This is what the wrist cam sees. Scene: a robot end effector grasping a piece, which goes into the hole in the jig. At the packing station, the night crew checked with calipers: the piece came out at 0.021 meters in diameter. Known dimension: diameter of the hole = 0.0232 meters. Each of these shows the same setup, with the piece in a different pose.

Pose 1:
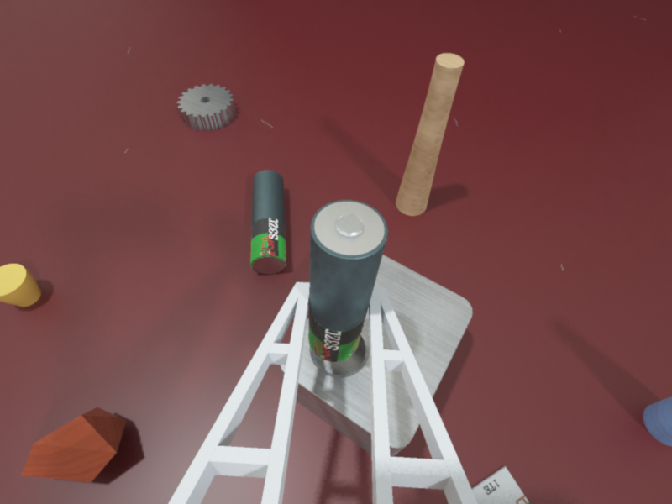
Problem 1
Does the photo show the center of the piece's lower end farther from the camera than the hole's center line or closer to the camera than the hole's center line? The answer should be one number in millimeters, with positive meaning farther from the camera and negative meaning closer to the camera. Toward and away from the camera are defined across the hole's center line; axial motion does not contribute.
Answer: -0.3

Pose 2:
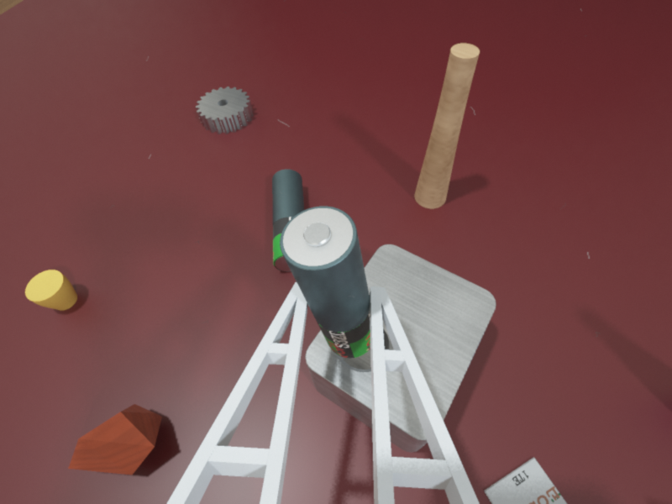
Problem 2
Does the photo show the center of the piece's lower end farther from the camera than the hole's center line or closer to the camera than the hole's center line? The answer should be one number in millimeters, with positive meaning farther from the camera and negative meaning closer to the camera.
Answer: -1.1

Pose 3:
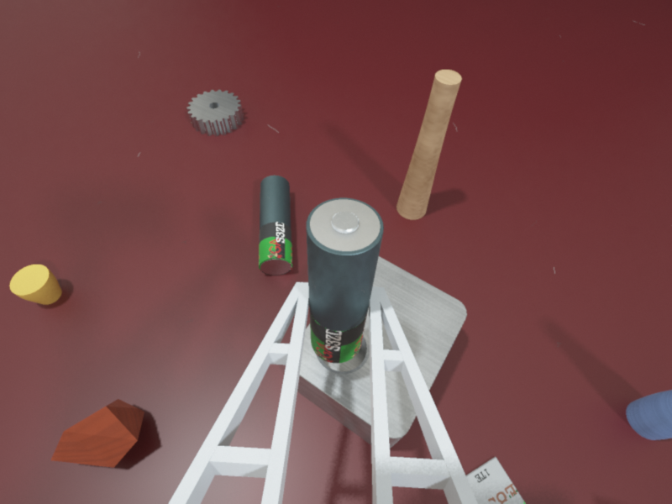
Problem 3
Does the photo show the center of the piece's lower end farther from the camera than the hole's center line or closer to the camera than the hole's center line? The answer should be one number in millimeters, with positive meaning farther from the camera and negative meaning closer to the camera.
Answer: -6.2

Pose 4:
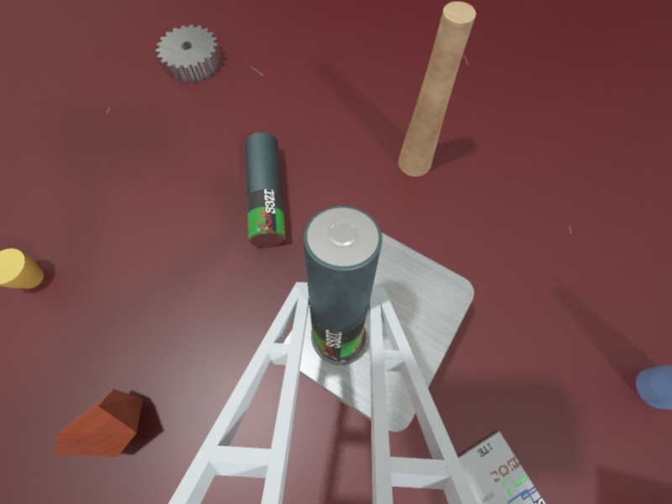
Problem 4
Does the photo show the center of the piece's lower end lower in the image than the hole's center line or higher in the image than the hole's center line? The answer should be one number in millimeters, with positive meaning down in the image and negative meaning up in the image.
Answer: 1.4
